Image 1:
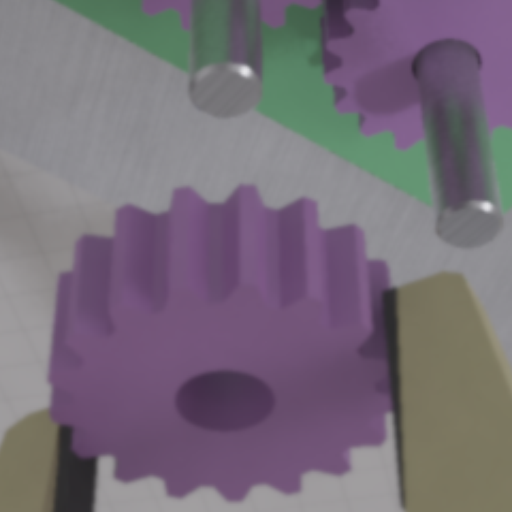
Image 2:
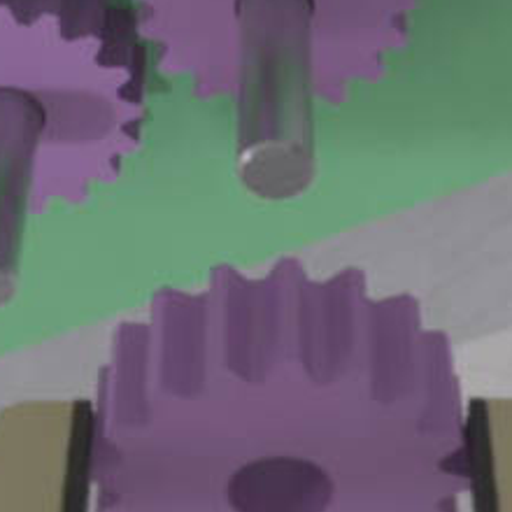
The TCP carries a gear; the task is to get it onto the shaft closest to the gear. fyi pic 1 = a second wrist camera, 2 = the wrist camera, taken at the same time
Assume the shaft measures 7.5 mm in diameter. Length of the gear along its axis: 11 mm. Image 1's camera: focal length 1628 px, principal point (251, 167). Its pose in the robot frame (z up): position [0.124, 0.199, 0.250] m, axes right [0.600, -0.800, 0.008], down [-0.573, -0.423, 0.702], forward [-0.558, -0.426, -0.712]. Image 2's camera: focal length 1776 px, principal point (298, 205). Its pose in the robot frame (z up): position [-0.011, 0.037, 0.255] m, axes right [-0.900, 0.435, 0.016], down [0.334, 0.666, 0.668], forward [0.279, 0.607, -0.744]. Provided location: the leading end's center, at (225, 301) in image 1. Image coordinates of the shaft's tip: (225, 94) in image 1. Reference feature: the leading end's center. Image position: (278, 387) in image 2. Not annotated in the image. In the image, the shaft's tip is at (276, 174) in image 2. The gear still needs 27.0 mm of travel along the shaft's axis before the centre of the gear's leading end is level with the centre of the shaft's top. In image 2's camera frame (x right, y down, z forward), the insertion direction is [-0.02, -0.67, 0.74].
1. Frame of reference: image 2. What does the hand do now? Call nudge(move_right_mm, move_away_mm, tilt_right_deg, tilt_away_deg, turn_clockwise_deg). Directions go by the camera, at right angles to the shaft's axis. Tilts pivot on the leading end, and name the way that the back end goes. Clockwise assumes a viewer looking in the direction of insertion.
nudge(0.0, 0.2, 0, 0, 0)

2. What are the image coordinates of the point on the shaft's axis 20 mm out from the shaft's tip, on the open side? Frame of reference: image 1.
(224, 241)

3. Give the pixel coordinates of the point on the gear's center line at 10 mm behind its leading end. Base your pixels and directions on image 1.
(224, 393)

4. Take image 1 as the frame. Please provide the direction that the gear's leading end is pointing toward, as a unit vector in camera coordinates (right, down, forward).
[-0.01, -0.70, 0.71]

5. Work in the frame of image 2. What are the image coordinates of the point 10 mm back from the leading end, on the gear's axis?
(280, 482)

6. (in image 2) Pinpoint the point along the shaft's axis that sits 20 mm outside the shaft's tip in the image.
(277, 327)

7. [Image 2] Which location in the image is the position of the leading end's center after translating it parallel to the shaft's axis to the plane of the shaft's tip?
(276, 172)

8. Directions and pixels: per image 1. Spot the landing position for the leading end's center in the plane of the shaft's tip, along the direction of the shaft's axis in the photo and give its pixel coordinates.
(226, 95)
